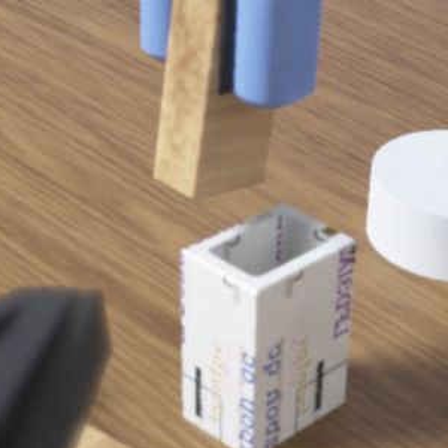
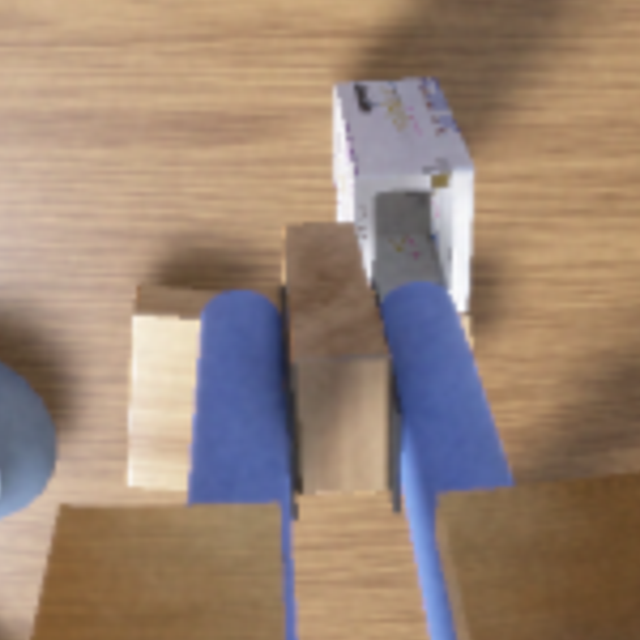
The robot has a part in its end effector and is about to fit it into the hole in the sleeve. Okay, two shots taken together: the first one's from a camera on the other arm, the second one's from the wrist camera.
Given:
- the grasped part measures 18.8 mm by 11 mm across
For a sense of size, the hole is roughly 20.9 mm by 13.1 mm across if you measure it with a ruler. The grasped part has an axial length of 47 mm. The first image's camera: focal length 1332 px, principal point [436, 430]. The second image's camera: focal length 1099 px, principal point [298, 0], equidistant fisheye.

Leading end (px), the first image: [209, 182]
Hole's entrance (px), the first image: [270, 244]
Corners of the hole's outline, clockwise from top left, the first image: [204, 250], [284, 212], [334, 239], [255, 279]
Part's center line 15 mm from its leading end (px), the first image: [219, 105]
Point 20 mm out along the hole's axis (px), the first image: [273, 146]
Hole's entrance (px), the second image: [413, 247]
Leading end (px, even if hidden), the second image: [319, 277]
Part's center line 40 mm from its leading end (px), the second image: [338, 400]
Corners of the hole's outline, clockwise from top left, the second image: [372, 191], [456, 187], [450, 299], [371, 303]
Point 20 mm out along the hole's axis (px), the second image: [431, 316]
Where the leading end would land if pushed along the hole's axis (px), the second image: [317, 255]
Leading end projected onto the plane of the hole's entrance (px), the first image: [209, 213]
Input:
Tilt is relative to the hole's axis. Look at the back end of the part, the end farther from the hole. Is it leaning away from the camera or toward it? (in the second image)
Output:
Toward it
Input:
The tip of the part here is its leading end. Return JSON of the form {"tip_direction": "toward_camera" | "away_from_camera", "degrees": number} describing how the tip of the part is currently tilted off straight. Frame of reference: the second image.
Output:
{"tip_direction": "away_from_camera", "degrees": 10}
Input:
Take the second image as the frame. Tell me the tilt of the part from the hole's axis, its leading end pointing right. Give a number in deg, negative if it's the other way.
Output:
-2
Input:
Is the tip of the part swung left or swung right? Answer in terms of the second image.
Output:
It's swung left.
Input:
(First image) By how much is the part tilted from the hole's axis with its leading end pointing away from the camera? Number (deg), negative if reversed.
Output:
-7
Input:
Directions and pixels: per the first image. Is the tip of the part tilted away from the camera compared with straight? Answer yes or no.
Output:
no
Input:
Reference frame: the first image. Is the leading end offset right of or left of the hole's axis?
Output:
Left
